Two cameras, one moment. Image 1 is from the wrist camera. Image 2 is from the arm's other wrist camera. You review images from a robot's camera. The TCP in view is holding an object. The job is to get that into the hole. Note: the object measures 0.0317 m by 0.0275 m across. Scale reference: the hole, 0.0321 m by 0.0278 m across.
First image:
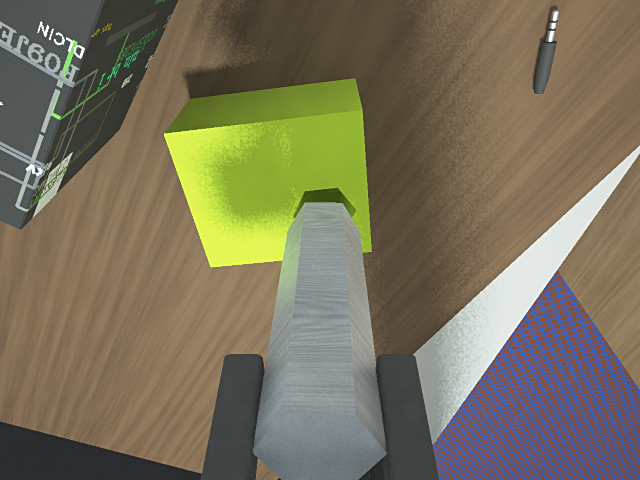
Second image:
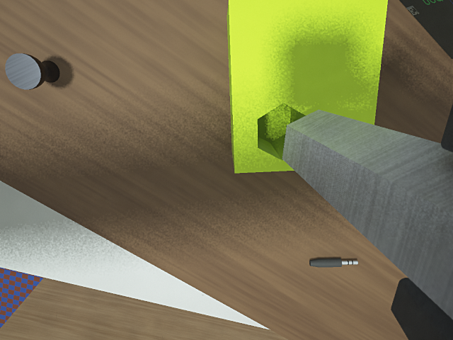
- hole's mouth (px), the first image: (324, 213)
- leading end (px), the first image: (323, 230)
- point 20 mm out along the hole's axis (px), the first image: (324, 236)
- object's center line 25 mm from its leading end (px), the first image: (322, 262)
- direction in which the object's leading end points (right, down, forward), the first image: [0.02, -0.52, 0.86]
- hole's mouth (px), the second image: (282, 132)
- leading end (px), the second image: (312, 143)
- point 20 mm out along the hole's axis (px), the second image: (290, 140)
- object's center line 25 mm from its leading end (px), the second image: (337, 157)
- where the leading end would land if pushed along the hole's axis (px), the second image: (298, 132)
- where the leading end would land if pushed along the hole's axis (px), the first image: (323, 198)
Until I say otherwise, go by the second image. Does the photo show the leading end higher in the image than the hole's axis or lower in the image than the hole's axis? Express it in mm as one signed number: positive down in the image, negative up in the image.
0.0
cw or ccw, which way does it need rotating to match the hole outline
ccw
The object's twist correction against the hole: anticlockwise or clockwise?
The twist correction is anticlockwise.
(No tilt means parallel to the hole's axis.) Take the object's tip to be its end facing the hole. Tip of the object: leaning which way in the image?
Left
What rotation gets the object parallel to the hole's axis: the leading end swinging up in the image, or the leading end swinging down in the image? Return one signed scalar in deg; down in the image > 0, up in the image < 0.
-0.6
